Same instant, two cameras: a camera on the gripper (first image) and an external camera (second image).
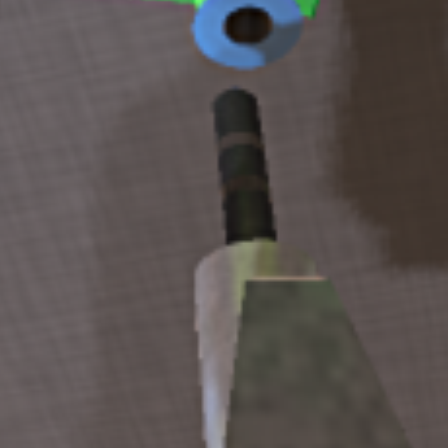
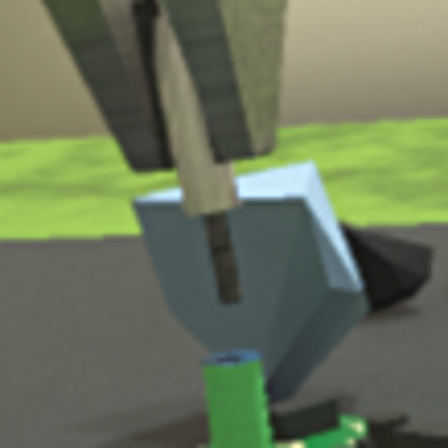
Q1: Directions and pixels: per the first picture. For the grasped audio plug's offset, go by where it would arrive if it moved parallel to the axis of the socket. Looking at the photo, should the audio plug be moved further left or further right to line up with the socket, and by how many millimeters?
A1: Further right, 2.0 mm
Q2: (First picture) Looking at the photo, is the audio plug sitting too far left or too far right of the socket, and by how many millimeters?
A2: Too far left, 2.0 mm
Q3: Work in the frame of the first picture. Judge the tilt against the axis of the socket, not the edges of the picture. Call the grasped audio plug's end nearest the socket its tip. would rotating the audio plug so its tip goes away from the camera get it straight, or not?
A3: yes
